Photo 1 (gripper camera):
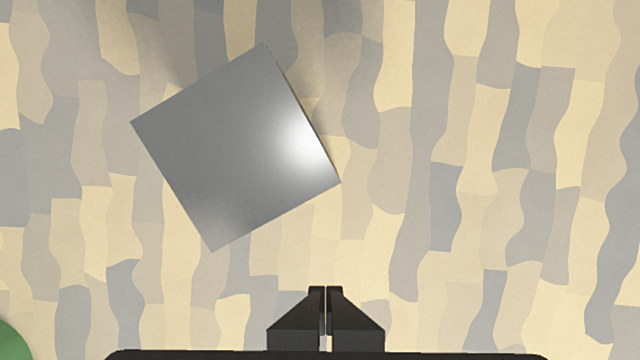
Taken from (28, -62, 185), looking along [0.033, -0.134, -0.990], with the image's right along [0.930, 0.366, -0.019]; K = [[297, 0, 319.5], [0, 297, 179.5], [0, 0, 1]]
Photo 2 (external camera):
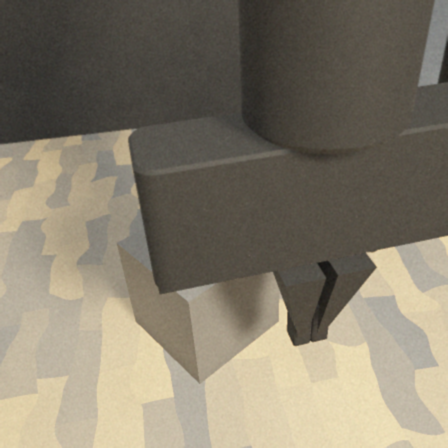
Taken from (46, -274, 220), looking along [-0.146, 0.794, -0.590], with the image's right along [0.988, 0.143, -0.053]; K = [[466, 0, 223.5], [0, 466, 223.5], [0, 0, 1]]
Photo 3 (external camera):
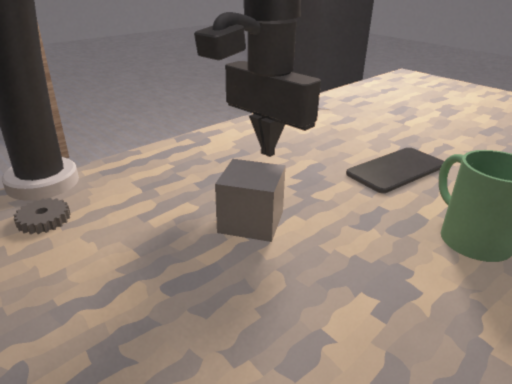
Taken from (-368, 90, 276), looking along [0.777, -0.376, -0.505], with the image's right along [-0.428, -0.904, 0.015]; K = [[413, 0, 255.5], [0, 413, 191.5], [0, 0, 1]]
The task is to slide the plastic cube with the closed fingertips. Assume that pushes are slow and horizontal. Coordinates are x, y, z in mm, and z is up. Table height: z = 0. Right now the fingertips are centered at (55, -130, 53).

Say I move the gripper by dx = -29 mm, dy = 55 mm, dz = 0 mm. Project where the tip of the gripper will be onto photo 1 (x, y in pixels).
(311, 165)

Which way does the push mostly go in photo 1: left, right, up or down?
up

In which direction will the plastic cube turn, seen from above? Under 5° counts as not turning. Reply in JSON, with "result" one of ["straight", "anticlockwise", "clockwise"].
{"result": "anticlockwise"}
